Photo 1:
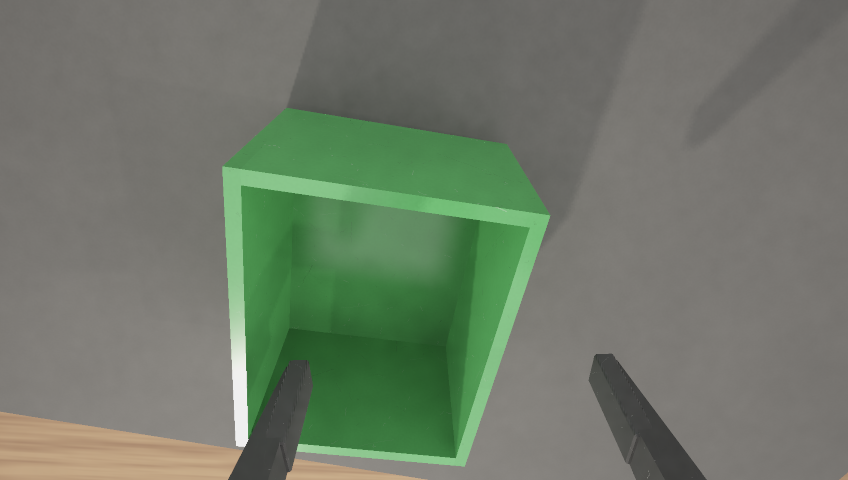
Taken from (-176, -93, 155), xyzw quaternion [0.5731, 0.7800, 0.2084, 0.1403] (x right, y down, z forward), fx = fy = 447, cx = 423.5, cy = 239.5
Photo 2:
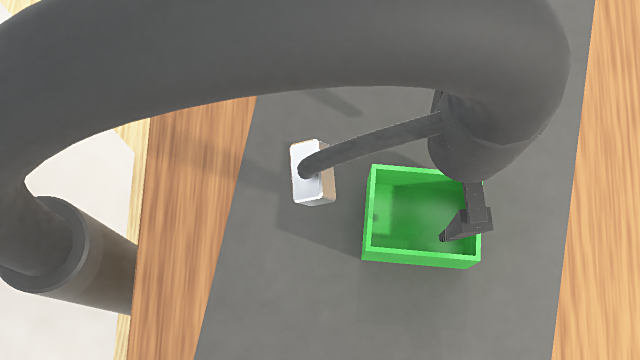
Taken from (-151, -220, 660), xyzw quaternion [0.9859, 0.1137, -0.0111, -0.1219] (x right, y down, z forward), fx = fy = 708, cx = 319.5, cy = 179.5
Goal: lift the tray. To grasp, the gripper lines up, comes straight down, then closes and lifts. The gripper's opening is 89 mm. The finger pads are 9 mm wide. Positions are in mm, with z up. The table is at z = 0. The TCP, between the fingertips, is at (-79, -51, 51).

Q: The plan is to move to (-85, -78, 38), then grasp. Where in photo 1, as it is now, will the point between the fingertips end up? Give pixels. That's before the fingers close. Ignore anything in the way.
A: (377, 309)

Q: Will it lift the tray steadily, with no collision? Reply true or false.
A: true

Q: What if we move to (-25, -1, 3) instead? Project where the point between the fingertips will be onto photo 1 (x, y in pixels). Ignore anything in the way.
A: (503, 395)

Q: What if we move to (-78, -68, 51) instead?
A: (398, 361)

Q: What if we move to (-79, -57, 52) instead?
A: (432, 368)

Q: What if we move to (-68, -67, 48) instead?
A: (394, 375)

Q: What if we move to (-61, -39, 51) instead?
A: (466, 412)
